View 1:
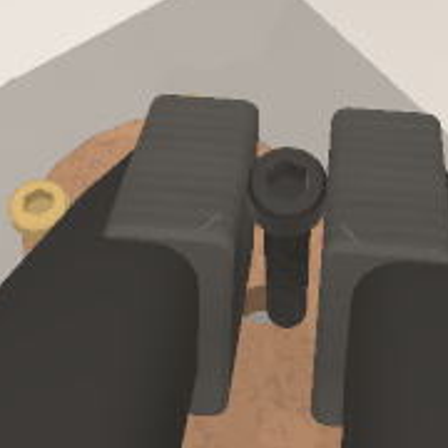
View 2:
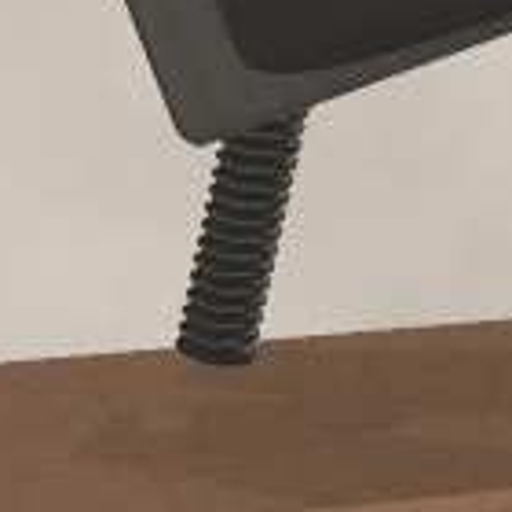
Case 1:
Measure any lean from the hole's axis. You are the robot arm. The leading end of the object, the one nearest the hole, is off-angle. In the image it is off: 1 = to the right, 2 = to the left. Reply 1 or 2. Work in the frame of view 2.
2
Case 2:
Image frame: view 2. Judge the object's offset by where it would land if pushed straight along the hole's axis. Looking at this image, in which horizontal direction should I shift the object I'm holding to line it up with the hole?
To the left.
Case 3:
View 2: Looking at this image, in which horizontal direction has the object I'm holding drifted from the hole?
To the right.
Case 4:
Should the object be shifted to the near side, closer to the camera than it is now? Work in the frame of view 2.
Yes
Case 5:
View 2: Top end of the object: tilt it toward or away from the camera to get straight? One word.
away
